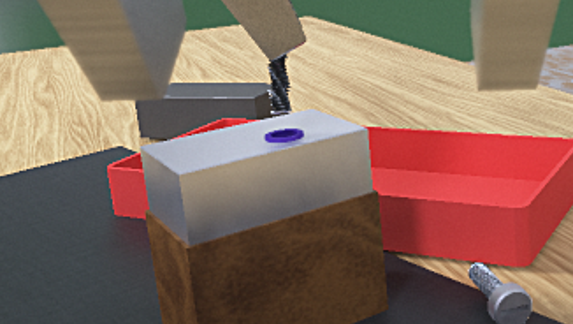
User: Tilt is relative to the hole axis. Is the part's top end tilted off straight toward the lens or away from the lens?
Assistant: Away from the lens, 10 degrees.
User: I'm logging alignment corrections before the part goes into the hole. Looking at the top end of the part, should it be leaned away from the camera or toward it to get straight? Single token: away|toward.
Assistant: toward
